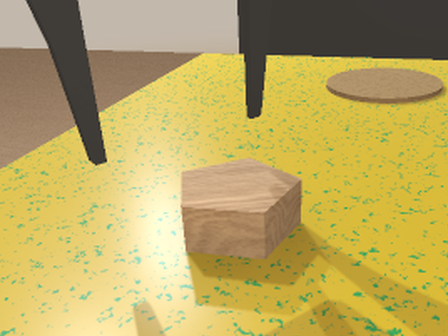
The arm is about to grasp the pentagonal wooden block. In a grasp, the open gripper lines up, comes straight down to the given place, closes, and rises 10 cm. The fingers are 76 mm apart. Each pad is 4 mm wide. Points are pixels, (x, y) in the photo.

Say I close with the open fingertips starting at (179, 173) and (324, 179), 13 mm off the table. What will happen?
It slips out as the fingers close.
